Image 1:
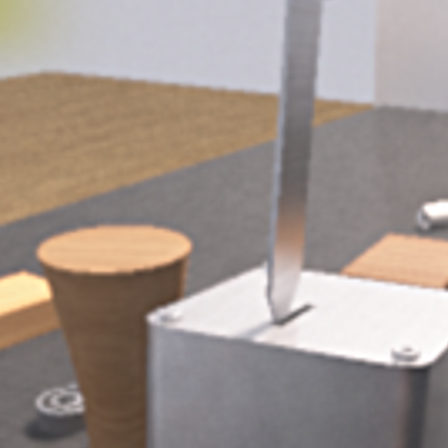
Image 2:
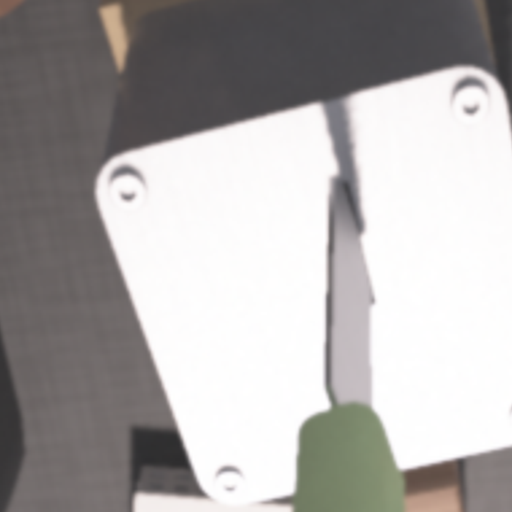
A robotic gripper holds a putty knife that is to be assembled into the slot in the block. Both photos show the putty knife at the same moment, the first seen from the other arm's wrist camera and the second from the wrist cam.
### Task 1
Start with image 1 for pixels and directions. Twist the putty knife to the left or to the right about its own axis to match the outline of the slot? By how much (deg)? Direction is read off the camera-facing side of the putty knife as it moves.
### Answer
Left, 4°
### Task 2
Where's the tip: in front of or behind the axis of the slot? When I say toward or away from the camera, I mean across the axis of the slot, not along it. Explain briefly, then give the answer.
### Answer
Image 1: tip at (281, 319), slot at (294, 314)
Image 2: tip at (350, 213), slot at (354, 247)
Let g be the gap along the axis, d the offset away from image 1's camera, and s the offset to the right in image 1
s ≈ -3.0 mm
In image 1 it looks -1.2 mm out along the axis: 0.96 g + 0.27 d = -1.2
In image 2 it looks -5.4 mm out along the axis: 0.42 g + 0.78 d + 0.47 s = -5.4
Solving: g = 0.2 mm, d = -5.2 mm
Answer: In front
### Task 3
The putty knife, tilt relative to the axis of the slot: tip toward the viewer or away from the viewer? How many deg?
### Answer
Away, 1°
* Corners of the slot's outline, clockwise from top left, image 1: (268, 324), (305, 303), (317, 305), (281, 327)
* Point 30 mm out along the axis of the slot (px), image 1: (299, 191)
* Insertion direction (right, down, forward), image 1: [-0.06, 0.96, 0.28]
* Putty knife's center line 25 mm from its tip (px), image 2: (350, 282)
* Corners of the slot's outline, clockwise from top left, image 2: (329, 185), (348, 180), (378, 304), (360, 309)
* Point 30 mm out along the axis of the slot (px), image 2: (362, 333)
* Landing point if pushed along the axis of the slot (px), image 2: (350, 212)
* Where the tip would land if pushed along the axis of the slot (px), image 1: (281, 320)
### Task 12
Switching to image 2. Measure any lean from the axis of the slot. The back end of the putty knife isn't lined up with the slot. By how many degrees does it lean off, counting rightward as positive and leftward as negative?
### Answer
-2°
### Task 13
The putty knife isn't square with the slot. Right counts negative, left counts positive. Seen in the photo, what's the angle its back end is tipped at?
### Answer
2°
